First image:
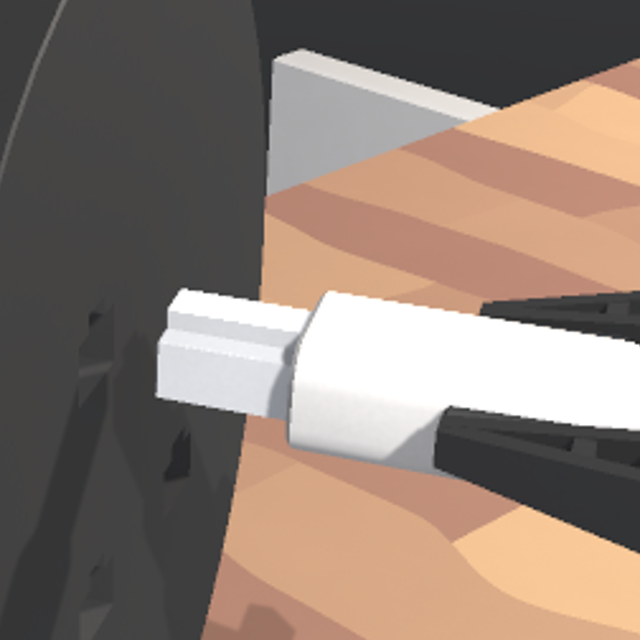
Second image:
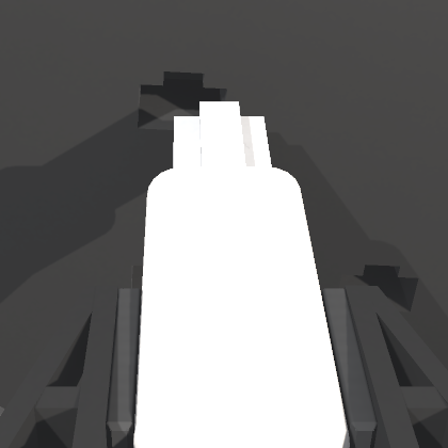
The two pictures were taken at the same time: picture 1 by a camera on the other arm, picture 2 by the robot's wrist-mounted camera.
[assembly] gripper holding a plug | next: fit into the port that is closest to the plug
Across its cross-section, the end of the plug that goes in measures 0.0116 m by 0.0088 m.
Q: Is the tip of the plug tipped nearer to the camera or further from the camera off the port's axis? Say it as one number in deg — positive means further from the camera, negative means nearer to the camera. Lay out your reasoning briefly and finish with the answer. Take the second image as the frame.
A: Tip at (218, 136)
30 mm back along its center line: (229, 304)
If it were straight, that would be at (229, 297)
The difference has a component of 6.9 px further from the camera
At about 7.49 px/mm, that's 6.9 / 7.49 = 0.9 mm
Its tail end leans asin(0.9 / 30) = 2° that way, so its tip points nearer to the camera
So: -2
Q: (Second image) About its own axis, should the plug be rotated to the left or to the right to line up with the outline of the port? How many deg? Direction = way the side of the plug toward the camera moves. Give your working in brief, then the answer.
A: Across its tip, its midline runs from (174, 136) to (262, 136)
Matched to the port, that would run from (174, 134) to (262, 138)
So it's rolled about 3° to the left
So: right, 3°
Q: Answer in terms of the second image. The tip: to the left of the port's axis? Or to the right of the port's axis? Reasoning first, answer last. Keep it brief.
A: Tip at (218, 136), port at (181, 108)
Gap along the axis ≈ 6.8 mm
Pushed straight in, it lands at (216, 109)
Its miss has a component of 34.5 px to the right
Scale that way ≈ 7.22 px/mm
Offset = 34.5 / 7.22 = 4.8 mm
So: right
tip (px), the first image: (171, 344)
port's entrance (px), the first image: (97, 354)
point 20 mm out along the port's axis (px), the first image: (277, 382)
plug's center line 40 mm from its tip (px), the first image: (539, 409)
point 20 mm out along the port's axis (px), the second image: (181, 195)
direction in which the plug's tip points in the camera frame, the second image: [0.00, -0.50, 0.86]
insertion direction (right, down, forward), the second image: [0.00, -0.47, 0.88]
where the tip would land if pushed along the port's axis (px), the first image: (111, 335)
